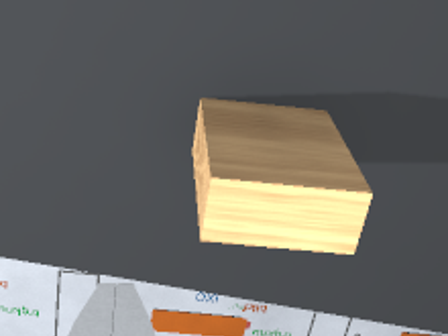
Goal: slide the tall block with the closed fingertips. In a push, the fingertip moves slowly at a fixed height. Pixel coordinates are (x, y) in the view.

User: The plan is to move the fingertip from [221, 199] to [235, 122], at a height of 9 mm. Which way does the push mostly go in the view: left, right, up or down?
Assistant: up

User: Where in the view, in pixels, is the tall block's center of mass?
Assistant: [270, 169]

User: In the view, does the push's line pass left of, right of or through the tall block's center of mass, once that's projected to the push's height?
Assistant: Left of it

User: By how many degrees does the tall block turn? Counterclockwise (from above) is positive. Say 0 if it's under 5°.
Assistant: -27
